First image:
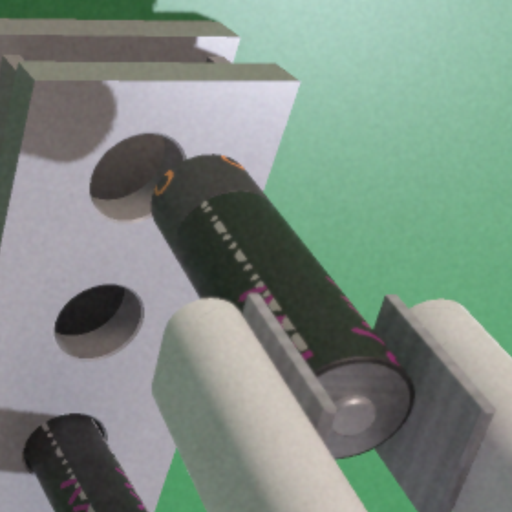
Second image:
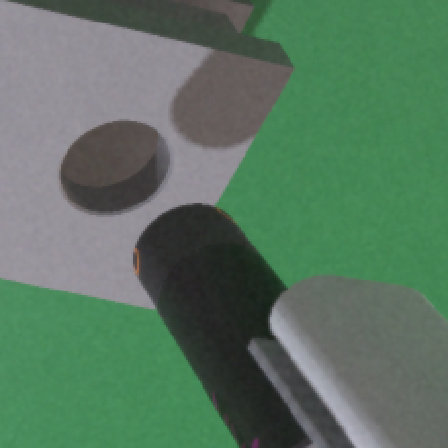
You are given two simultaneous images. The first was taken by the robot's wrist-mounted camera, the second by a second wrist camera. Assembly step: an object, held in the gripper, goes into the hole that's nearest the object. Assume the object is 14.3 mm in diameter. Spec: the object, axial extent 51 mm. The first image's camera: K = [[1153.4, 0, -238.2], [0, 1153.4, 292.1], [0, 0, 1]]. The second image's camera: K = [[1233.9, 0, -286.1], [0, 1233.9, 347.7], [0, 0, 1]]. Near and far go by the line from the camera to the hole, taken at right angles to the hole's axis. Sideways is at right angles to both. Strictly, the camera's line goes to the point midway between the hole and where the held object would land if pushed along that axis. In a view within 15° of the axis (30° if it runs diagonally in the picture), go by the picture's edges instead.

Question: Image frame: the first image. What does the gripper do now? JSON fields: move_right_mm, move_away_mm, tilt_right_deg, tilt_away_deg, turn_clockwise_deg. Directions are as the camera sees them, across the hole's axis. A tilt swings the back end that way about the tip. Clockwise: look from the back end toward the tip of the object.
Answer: {"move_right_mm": -4.8, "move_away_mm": 4.0, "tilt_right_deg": 5, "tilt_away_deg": 7, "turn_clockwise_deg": 0}
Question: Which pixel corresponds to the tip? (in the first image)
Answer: (200, 197)
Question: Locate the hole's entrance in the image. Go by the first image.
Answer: (137, 179)
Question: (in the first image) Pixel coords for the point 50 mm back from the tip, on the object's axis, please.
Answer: (348, 411)
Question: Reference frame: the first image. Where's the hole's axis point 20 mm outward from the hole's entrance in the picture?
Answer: (194, 242)
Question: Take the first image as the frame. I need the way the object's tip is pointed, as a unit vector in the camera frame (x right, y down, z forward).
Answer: [0.00, -0.54, 0.84]
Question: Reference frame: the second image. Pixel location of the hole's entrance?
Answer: (115, 169)
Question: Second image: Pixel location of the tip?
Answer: (185, 250)
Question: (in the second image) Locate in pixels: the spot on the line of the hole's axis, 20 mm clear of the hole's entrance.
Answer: (146, 249)
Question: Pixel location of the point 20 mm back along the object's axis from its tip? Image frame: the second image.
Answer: (238, 326)
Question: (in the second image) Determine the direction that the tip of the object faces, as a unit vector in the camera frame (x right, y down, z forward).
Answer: [0.00, -0.54, 0.84]
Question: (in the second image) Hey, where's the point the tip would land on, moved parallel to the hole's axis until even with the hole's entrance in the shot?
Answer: (155, 178)
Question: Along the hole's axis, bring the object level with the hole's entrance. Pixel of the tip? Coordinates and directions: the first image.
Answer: (148, 143)
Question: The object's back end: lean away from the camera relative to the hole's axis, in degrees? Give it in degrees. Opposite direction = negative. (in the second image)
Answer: -6
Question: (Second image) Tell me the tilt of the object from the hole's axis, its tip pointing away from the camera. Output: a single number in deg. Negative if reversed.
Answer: 6
